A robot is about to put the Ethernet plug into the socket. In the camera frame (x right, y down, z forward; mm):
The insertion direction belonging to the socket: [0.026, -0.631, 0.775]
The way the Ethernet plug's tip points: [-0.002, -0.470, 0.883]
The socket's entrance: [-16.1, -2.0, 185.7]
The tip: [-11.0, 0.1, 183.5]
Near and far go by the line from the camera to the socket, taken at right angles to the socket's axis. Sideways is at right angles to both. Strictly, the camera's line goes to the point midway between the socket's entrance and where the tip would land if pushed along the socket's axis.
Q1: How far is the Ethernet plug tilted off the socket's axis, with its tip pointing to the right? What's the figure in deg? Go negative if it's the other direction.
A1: 0
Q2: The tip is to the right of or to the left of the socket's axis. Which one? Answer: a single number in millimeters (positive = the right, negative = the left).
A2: 5.2
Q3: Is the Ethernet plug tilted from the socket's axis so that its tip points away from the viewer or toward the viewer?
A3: away
